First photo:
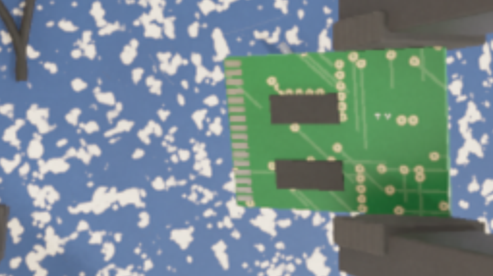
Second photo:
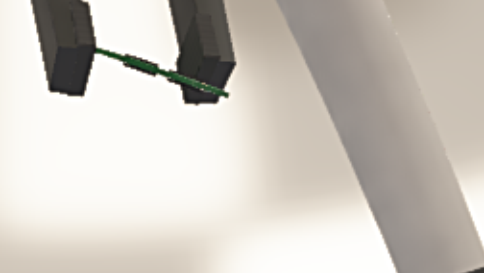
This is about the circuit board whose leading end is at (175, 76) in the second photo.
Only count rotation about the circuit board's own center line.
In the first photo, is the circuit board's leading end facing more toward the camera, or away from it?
Away
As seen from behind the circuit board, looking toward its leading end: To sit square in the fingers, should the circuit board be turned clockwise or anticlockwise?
Clockwise
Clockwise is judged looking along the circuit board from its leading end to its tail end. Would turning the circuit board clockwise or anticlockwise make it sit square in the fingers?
Anticlockwise
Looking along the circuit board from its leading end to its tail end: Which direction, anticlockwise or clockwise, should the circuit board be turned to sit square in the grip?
Anticlockwise
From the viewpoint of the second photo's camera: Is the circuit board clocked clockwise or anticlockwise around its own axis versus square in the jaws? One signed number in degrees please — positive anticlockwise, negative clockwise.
-13
